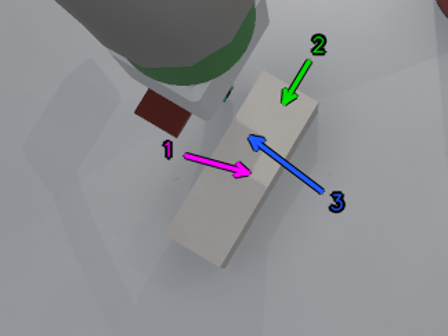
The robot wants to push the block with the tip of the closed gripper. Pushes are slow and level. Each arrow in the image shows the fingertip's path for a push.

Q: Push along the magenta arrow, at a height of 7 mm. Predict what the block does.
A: It slides along with almost no turn.
